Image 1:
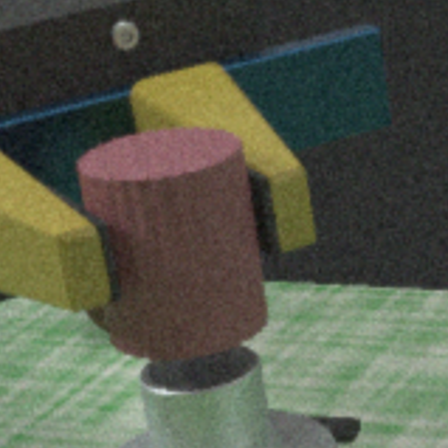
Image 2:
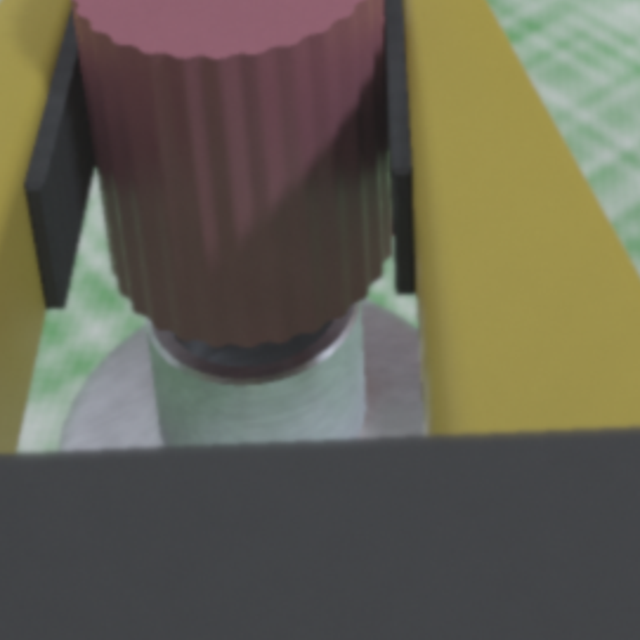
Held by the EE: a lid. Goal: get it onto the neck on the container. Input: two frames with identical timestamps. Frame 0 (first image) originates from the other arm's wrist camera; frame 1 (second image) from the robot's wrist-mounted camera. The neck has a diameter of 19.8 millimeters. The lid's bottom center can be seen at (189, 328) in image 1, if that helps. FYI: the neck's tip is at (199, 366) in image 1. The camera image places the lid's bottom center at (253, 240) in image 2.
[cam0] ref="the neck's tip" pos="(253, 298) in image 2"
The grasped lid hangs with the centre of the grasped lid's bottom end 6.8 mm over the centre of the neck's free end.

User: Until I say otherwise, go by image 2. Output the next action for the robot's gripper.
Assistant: It's lined up and straight, so guide it straight on.
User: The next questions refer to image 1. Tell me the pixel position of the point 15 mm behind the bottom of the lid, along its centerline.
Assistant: (174, 238)
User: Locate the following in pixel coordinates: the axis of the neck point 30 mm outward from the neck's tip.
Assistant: (167, 188)
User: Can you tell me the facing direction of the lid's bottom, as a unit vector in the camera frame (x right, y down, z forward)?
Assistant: [0.11, 0.89, 0.45]
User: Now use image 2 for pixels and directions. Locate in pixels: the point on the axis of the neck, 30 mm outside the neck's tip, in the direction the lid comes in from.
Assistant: (229, 25)
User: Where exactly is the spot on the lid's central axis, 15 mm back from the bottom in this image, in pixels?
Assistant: (240, 105)
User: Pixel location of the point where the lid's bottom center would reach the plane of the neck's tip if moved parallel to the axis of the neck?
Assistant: (258, 298)
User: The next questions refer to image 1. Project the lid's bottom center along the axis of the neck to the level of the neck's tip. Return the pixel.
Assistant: (196, 367)
